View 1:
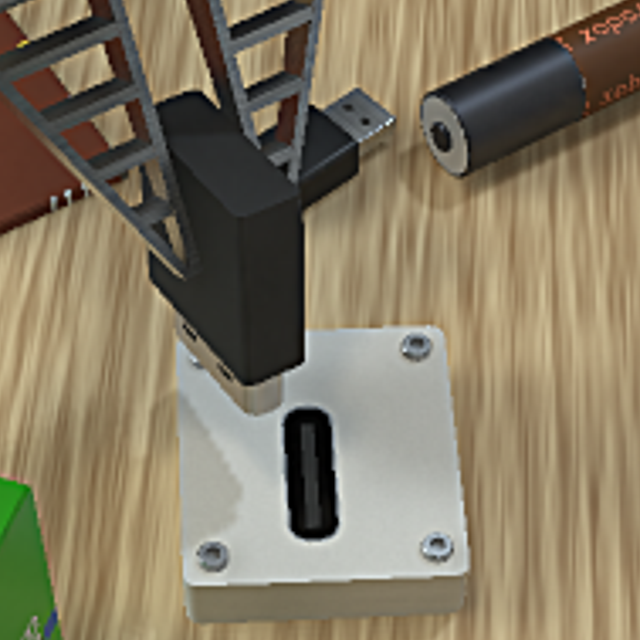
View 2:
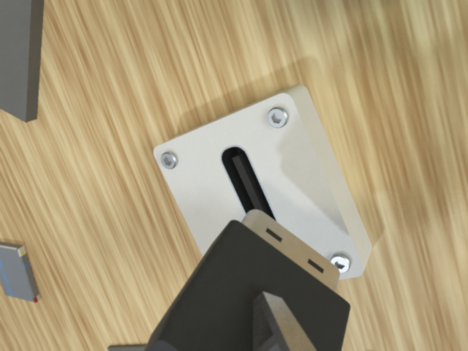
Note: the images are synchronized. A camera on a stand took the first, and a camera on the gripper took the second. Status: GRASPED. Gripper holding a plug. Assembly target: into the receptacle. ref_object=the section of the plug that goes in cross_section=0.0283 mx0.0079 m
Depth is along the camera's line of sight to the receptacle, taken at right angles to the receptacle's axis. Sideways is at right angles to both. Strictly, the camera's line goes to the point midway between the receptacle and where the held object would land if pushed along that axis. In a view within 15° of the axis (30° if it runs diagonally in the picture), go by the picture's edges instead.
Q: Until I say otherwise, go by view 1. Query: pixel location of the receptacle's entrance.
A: (310, 472)
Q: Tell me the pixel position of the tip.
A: (228, 365)
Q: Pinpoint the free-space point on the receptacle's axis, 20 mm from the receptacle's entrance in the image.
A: (311, 405)
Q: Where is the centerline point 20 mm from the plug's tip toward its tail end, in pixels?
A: (223, 277)
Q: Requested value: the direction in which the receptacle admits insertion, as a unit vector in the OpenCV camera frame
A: [0.00, 0.48, 0.88]
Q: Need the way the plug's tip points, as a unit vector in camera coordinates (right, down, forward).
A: [0.01, 0.60, 0.80]
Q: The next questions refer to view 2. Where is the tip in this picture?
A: (291, 247)
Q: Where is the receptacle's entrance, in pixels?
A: (249, 192)
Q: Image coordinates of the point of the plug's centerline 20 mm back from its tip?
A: (267, 302)
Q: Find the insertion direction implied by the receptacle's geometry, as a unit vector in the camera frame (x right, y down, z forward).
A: [0.43, -0.35, 0.83]
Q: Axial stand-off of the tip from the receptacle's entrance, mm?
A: 15.5 mm
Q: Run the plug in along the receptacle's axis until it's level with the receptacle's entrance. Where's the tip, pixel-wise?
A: (309, 220)
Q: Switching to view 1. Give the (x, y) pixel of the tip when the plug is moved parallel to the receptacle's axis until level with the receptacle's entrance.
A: (230, 418)
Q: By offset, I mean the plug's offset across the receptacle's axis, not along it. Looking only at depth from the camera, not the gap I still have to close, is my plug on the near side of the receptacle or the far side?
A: It's on the far side.
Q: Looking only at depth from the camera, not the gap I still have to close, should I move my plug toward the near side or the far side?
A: Toward the near side.
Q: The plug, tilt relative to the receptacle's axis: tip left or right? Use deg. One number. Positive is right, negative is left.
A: 1
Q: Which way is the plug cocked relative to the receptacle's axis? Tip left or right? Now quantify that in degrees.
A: 1 degree right
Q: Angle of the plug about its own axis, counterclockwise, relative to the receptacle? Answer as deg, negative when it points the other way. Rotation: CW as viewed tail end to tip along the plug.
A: 29
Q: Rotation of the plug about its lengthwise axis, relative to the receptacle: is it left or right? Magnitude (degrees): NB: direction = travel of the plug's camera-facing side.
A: 29 degrees right
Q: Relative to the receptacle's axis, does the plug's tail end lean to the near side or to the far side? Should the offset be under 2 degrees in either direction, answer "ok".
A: far side
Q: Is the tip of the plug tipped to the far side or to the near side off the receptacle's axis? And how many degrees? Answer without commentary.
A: 8 degrees to the near side
